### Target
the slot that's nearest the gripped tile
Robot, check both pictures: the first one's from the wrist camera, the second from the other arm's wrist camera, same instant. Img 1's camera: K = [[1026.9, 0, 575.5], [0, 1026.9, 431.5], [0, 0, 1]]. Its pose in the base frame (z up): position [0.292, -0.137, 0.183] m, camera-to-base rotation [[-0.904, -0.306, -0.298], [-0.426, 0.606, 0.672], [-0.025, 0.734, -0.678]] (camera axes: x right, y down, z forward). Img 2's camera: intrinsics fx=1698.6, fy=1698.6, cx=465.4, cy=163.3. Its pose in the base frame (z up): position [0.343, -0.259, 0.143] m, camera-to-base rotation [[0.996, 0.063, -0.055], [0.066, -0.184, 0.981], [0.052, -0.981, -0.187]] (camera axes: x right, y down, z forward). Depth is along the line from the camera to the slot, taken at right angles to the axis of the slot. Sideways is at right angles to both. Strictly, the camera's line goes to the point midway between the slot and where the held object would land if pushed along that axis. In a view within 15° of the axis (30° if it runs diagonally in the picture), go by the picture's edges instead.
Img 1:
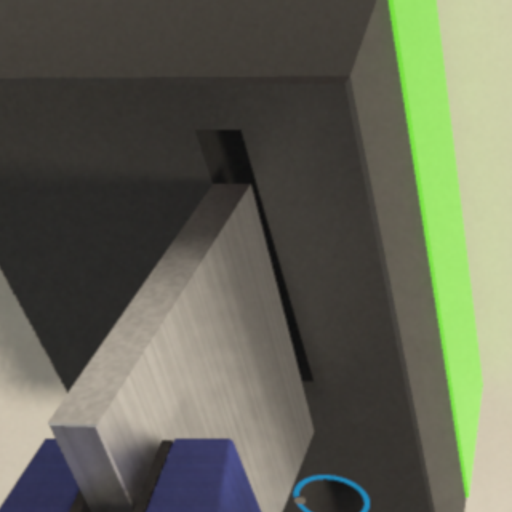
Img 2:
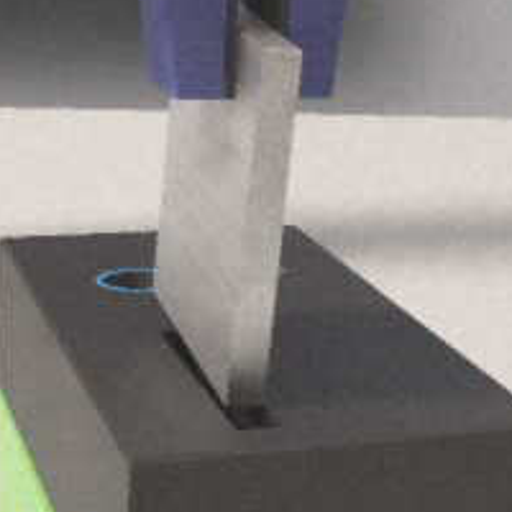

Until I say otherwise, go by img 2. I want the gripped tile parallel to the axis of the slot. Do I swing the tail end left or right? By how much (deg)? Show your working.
Leading end at (203, 344)
30 mm back along its center line: (223, 144)
If it were straight, that would be at (208, 139)
The difference has a component of 15.5 px right
At about 7.2 px/mm, that's 15.5 / 7.2 = 2.2 mm
Its tail end leans asin(2.2 / 30) = 4° that way, so its leading end points left
=> left, 4 degrees
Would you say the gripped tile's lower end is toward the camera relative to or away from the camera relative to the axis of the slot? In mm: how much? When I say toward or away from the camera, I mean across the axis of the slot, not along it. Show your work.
Img 2: leading end at (203, 344), slot at (215, 375)
Img 1: leading end at (269, 318), slot at (261, 269)
Let g be the gap along the axis, d the offset away from img 2's camera, and s the offset to the right in img 2
s ≈ -1.8 mm
In img 2 it looks 4.4 mm out along the axis: 0.95 g + 0.31 d = 4.4
In img 1 it looks 6.4 mm out along the axis: 0.67 g + 0.72 d + 0.18 s = 6.4
Solving: g = 2.3 mm, d = 7.2 mm
=> away, 7.2 mm
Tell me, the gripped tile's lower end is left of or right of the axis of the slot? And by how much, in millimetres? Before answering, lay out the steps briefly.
Leading end at (203, 344), slot at (215, 375)
Gap along the axis ≈ 2.3 mm
Pushed straight in, it lands at (203, 359)
Its miss has a component of 12.6 px left
Scale that way ≈ 7.09 px/mm
Offset = 12.6 / 7.09 = 1.8 mm
=> left, 1.8 mm
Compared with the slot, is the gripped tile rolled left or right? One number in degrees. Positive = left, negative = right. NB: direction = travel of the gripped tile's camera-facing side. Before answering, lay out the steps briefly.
Across its leading end, its midline runs from (186, 344) to (220, 343)
Matched to the slot, that would run from (186, 344) to (220, 344)
So it's rolled about 0°
=> 0
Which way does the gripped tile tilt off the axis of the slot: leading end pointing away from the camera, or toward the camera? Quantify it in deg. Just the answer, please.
away, 4 degrees
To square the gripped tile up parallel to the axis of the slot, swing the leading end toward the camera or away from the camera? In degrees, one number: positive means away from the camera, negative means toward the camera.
-4
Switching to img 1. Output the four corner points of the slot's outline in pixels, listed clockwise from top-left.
(194, 129), (241, 129), (314, 381), (277, 381)
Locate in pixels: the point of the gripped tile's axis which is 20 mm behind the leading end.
(224, 406)
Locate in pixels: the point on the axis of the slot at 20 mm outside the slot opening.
(225, 365)
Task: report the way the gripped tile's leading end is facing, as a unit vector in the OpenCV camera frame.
[0.08, -0.67, 0.74]
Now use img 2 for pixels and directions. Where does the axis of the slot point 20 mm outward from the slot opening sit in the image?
(219, 236)
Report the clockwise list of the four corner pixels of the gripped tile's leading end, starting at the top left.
(152, 290), (185, 290), (262, 406), (225, 407)
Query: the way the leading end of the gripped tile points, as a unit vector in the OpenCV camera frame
[-0.13, 0.96, 0.25]
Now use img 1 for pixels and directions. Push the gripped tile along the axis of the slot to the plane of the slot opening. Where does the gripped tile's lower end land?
(272, 308)
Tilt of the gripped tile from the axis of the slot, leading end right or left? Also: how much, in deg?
right, 5 degrees
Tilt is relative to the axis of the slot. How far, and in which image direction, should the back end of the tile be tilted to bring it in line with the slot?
5° to the right
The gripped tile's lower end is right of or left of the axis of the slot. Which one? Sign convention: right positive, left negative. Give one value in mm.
3.3
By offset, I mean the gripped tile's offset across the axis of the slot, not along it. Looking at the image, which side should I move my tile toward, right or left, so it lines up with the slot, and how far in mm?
Left, 3.3 mm
